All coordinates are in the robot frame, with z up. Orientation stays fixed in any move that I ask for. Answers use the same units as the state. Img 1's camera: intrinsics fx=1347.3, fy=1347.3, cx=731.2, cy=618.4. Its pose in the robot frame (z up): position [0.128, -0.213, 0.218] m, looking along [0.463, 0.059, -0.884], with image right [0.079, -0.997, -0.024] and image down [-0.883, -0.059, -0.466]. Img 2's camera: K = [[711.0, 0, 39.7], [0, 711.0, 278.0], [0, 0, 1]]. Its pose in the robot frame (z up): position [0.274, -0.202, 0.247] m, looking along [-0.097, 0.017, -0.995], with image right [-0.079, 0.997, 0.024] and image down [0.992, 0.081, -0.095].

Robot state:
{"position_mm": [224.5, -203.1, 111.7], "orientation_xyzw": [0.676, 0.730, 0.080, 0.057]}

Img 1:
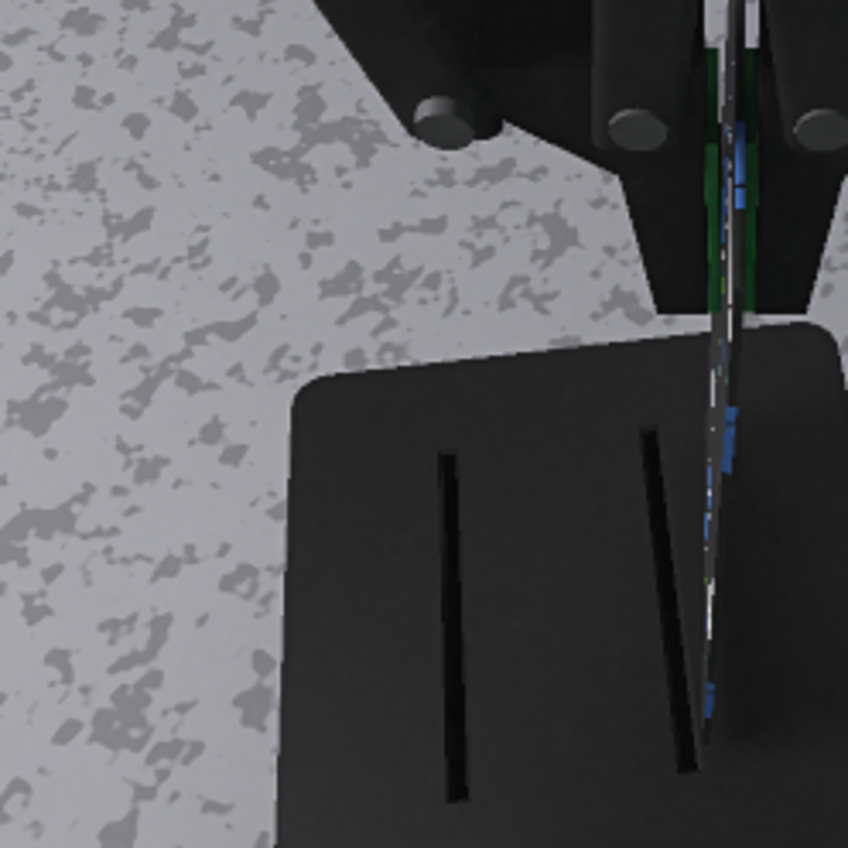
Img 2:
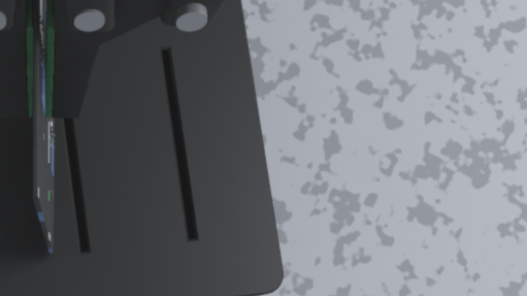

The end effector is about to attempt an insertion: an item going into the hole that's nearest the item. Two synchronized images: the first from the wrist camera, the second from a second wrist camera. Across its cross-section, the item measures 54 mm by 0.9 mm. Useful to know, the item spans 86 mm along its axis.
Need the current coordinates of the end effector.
[224.5, -203.1, 111.7]
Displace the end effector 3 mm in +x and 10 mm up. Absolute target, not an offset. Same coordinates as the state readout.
[227.5, -203.1, 121.7]
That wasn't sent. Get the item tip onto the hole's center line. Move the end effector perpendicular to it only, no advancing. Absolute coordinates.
[222.2, -197.7, 111.7]
